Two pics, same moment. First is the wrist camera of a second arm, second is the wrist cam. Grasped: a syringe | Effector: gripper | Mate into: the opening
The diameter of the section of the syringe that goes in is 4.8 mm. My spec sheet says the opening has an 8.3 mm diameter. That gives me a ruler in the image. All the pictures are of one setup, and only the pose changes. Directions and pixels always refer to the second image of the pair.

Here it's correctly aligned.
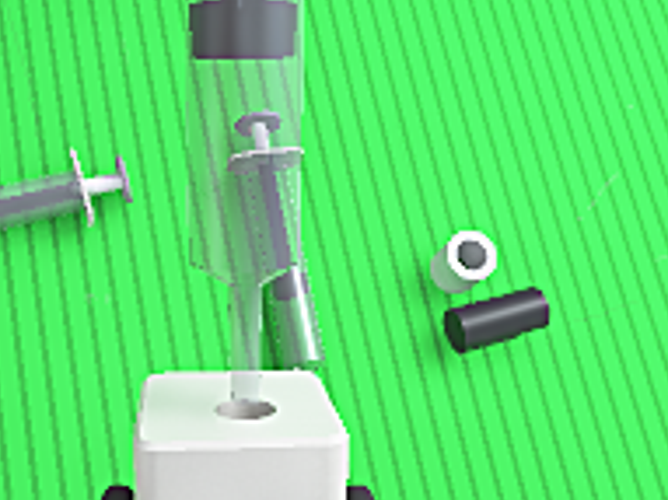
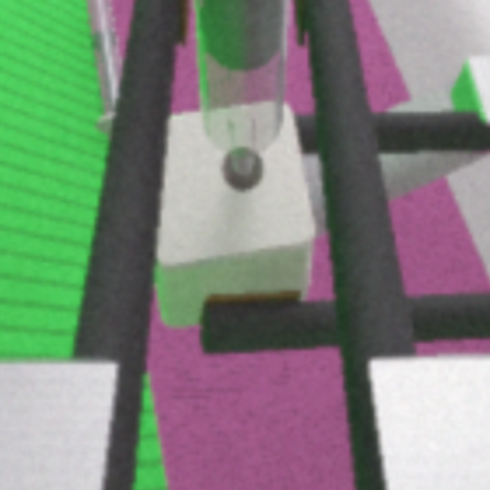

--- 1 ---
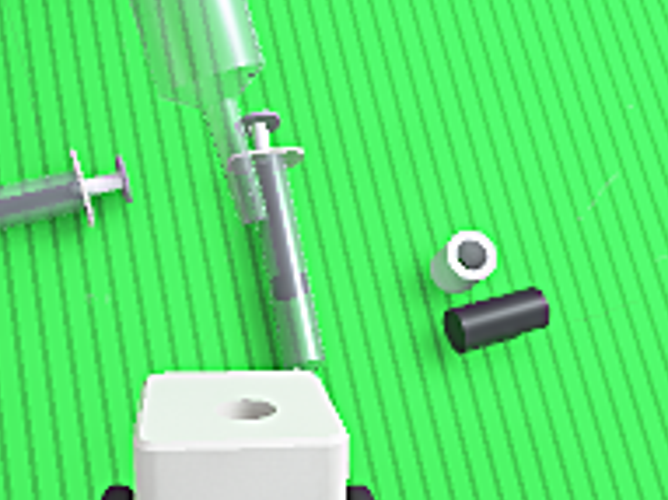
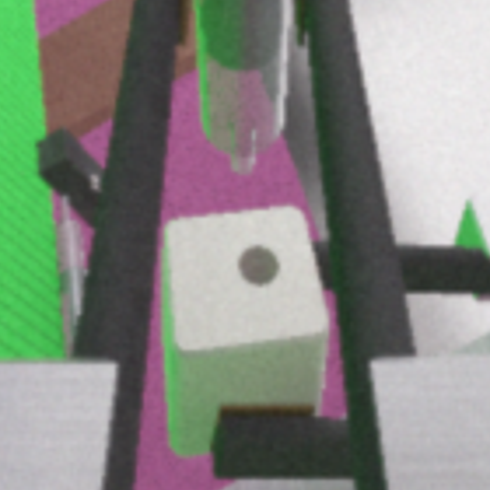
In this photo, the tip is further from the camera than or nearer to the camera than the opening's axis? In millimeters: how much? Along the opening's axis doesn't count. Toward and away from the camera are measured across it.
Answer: further, 1 mm
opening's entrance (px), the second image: [258, 265]

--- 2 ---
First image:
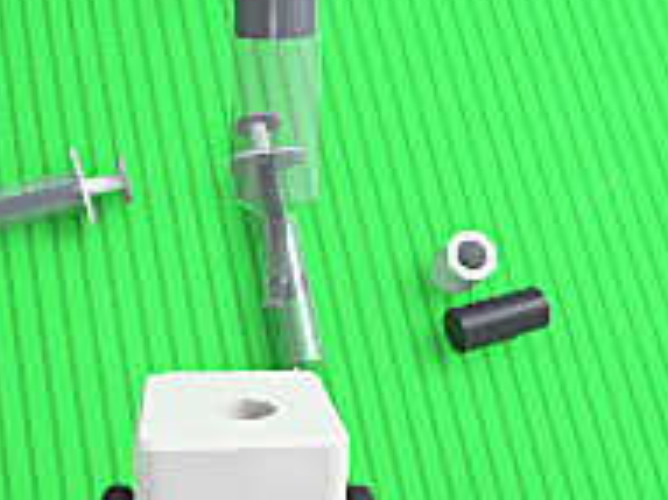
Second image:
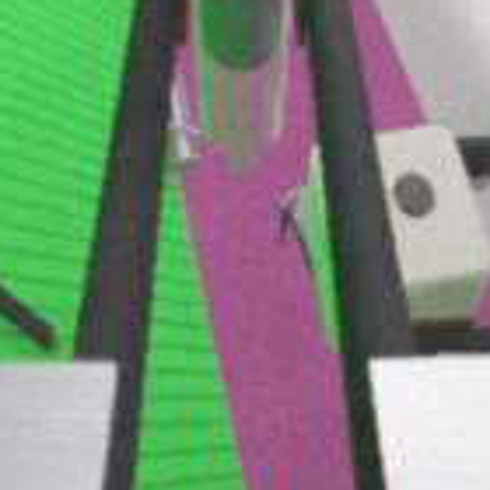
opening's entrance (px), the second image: [414, 194]
